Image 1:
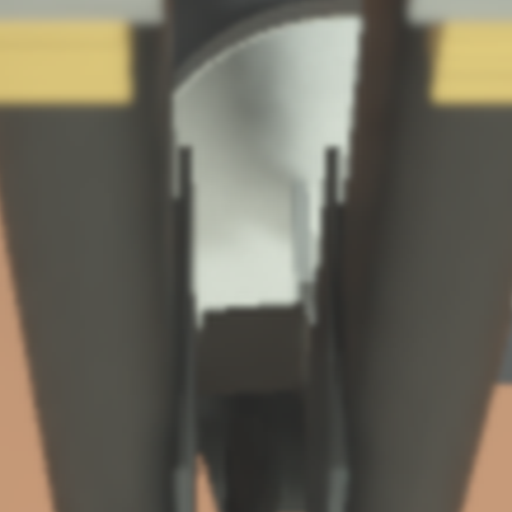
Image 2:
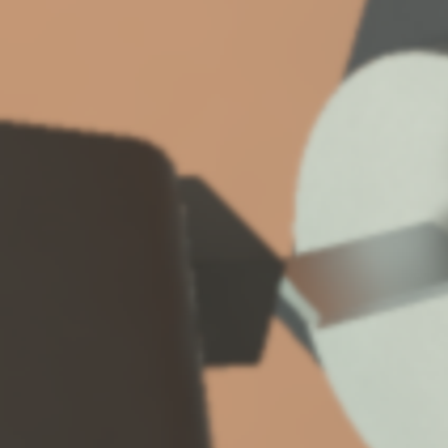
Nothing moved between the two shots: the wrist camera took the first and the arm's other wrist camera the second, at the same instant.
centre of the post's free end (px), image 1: [304, 315]
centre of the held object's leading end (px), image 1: [266, 366]
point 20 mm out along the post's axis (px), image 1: [312, 449]
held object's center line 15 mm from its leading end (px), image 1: [252, 490]
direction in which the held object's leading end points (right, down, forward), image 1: [0.09, -0.73, 0.68]
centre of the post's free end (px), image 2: [291, 295]
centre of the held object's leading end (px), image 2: [229, 267]
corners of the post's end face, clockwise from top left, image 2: [268, 260], [320, 316], [315, 330], [264, 274]
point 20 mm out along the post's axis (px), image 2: [82, 349]
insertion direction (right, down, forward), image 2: [0.87, -0.15, 0.47]
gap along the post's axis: 6.3 mm
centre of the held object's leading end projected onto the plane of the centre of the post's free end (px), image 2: [293, 252]
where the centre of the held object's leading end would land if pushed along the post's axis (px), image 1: [265, 326]
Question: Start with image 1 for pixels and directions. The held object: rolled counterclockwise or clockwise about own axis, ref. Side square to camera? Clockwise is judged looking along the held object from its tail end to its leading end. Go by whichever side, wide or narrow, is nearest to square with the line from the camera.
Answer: counterclockwise
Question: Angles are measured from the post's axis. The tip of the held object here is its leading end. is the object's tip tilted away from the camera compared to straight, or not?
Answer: no
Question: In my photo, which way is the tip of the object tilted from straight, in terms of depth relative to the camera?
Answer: Toward the camera
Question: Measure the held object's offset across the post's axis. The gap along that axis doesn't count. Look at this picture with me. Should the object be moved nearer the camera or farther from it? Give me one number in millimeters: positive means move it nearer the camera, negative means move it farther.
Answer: +1.0 mm
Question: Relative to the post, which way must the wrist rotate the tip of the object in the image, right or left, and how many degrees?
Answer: Left, 6 degrees
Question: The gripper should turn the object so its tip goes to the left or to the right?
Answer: So the tip goes to the left.
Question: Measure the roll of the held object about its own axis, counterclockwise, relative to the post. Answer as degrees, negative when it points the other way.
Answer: 10
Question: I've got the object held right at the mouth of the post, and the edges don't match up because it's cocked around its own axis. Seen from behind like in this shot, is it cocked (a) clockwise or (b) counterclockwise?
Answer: b
